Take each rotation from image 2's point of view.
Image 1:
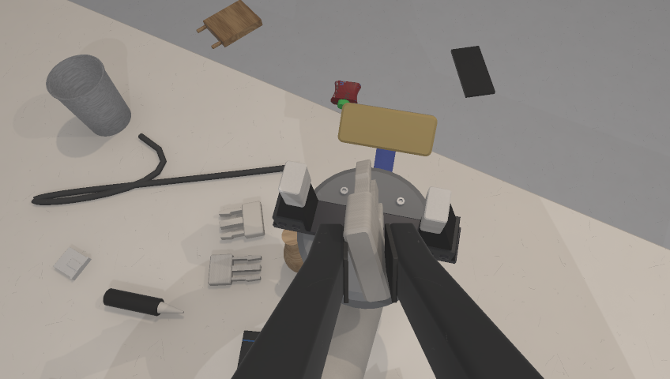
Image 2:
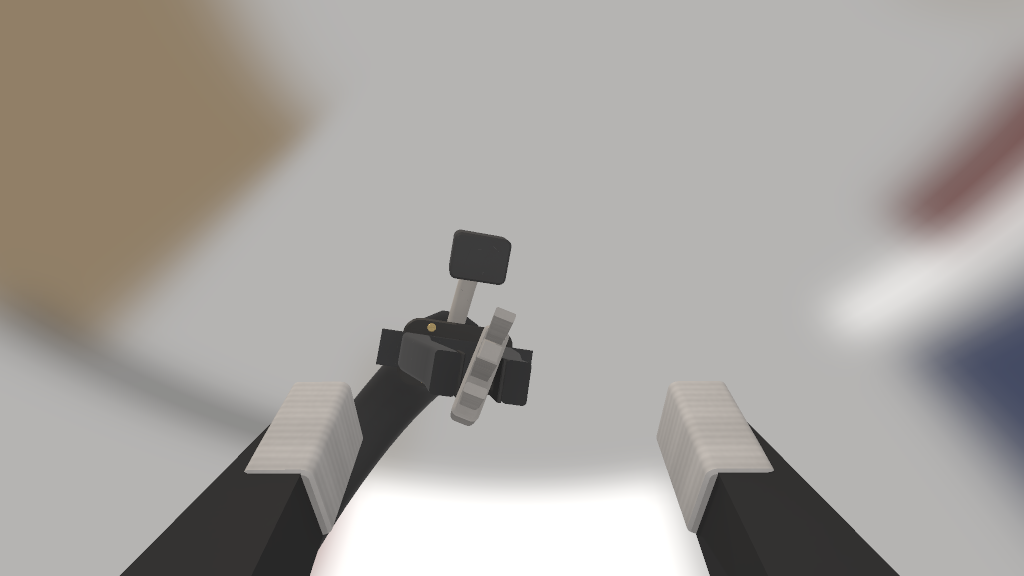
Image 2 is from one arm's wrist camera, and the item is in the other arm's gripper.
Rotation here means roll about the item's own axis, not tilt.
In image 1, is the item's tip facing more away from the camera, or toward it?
away
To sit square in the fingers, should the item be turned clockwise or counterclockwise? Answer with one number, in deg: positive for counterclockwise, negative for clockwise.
14.5
